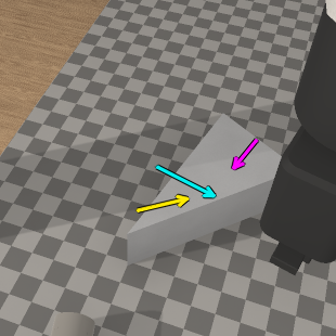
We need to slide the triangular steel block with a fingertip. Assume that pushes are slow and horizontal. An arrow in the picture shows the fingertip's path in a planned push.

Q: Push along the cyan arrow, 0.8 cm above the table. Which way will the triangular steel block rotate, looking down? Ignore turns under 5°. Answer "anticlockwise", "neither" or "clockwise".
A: neither

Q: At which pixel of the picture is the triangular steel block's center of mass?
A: (216, 185)

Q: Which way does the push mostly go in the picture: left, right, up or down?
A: right
